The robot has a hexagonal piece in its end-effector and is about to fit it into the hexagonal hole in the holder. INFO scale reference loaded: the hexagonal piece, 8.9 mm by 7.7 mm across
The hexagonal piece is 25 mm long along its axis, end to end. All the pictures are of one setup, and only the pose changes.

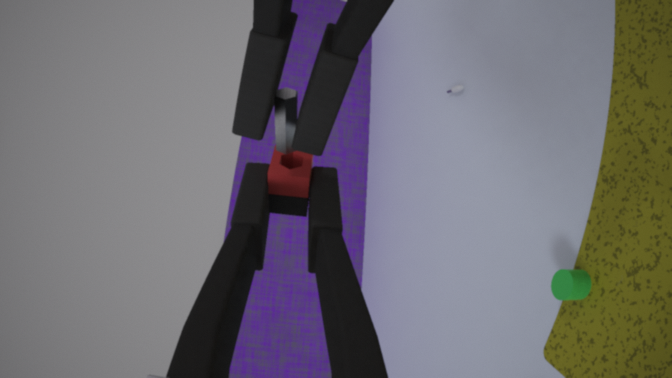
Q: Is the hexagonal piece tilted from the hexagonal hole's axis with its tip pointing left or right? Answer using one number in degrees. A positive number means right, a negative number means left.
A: 1.7
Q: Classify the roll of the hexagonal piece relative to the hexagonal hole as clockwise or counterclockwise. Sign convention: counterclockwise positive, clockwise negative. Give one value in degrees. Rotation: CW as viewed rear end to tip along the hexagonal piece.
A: 5.2
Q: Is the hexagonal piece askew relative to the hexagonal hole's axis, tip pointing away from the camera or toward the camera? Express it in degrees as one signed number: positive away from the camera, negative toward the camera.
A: 1.9

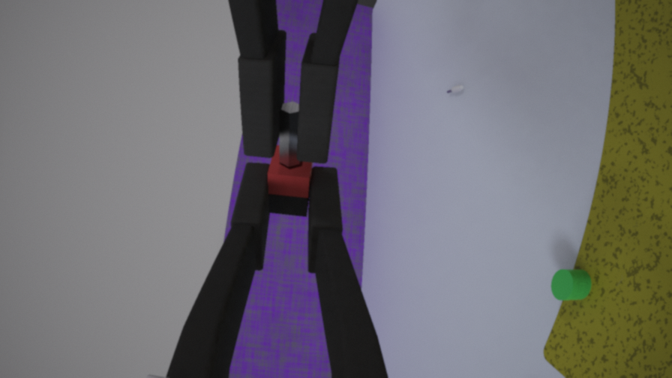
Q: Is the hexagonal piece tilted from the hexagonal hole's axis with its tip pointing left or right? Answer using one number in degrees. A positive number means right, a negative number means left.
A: 0.1
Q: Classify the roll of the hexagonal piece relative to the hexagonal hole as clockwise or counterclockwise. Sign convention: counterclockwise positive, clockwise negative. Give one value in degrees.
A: 0.0
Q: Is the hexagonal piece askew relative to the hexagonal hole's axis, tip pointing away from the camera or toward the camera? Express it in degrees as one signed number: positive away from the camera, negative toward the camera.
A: -0.1
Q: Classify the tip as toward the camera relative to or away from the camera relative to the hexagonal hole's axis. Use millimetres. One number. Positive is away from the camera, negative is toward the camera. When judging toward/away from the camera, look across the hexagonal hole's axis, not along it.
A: 0

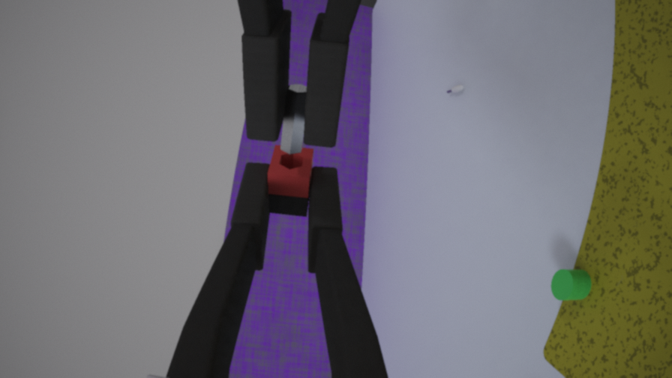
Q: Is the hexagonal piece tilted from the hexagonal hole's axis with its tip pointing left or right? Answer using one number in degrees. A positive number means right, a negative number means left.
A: -4.5
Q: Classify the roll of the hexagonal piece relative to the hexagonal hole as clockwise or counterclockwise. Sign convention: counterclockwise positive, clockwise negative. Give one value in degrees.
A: 0.0
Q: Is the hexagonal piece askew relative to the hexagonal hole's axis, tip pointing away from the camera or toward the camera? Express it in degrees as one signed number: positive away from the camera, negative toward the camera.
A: -7.6
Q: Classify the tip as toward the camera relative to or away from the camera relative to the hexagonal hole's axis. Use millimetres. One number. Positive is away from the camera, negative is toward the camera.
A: -2

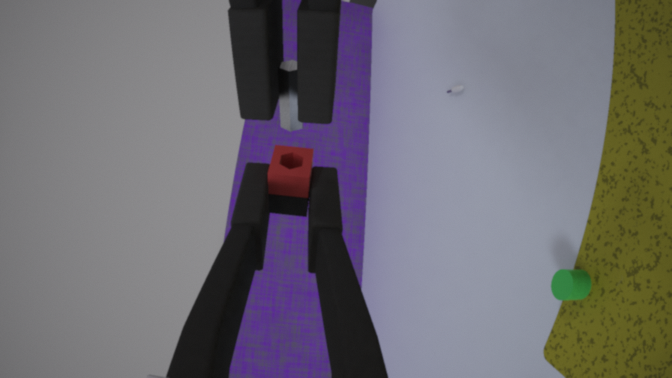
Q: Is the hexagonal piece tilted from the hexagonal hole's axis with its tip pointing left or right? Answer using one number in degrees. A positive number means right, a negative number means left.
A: 2.9
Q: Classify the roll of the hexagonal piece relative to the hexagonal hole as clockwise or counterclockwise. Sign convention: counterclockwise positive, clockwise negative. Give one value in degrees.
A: 0.0
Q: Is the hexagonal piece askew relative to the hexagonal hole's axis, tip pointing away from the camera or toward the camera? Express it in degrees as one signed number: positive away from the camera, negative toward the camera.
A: 2.4
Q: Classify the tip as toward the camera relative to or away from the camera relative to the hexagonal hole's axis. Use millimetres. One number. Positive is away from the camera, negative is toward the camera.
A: 0

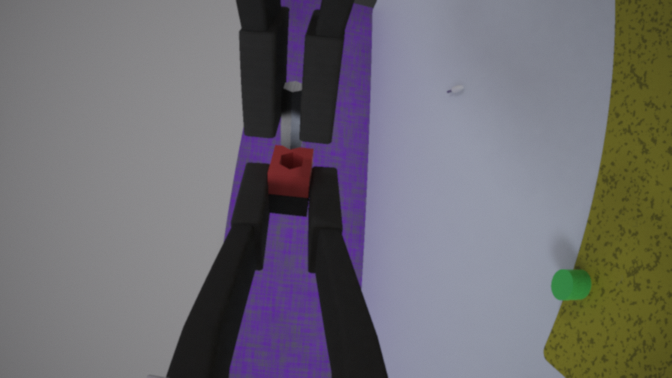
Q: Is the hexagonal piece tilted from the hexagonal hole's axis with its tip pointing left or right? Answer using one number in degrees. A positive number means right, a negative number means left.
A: 0.0
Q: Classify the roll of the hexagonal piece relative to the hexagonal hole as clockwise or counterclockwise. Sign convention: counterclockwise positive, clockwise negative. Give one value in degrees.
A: 0.0
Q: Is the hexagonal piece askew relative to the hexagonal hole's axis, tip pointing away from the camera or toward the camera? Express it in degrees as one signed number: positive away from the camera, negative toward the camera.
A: 0.0
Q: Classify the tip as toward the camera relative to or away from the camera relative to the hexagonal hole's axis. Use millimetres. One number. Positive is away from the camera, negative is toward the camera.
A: 0

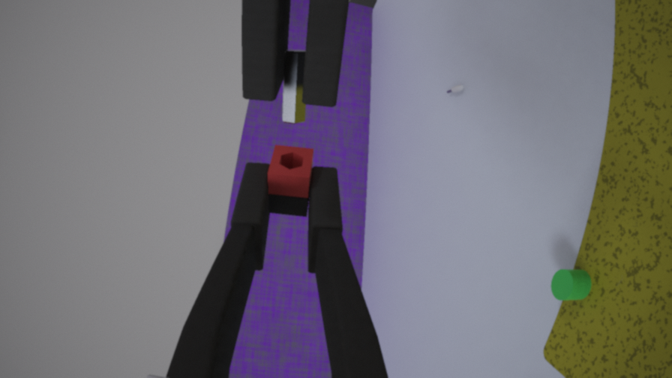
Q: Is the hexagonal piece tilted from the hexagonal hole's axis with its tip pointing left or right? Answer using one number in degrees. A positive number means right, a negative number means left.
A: -0.2
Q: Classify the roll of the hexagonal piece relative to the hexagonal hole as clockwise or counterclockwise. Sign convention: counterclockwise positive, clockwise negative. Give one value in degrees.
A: 11.7
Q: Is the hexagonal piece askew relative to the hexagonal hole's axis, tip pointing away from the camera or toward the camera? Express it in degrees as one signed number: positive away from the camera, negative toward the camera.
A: -20.2
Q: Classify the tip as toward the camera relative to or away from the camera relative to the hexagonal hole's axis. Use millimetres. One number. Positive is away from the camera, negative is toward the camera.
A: -2
